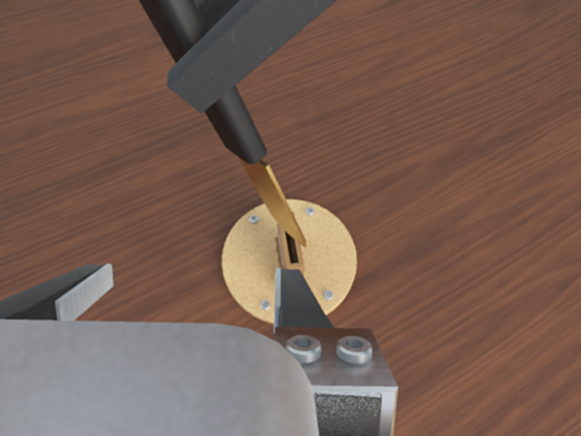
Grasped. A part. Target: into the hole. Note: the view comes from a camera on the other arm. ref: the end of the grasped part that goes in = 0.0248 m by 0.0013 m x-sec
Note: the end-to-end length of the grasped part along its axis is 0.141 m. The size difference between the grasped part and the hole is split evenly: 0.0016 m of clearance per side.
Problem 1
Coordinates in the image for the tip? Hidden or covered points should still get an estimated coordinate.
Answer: (293, 236)

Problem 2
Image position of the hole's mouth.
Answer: (290, 239)

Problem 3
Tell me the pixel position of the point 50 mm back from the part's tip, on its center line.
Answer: (249, 156)

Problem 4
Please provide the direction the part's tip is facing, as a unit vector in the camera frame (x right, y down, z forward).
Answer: [0.31, 0.61, 0.73]

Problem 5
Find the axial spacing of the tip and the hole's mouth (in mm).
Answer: 26.8 mm

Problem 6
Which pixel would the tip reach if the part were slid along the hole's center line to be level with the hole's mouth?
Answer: (292, 260)

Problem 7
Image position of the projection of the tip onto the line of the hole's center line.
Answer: (290, 213)

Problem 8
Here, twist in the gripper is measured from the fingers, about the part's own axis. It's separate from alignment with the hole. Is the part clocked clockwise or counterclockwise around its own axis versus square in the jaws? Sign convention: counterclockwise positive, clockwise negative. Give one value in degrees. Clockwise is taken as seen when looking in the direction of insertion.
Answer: 31

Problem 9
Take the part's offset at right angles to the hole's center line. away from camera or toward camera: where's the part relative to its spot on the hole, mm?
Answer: toward camera, 12.4 mm

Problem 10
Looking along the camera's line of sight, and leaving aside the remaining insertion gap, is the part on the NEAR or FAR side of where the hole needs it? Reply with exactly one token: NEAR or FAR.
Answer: NEAR

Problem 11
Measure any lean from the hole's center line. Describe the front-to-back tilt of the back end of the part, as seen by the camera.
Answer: Leaning away from the camera

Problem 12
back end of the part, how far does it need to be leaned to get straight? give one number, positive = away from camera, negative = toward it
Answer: -10°

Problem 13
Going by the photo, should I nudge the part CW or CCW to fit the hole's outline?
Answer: Nudge it 31° CW.

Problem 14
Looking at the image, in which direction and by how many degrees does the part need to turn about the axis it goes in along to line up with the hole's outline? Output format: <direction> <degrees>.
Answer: clockwise 31

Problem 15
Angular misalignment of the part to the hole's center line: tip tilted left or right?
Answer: right

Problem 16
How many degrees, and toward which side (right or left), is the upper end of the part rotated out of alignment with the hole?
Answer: 19° to the left
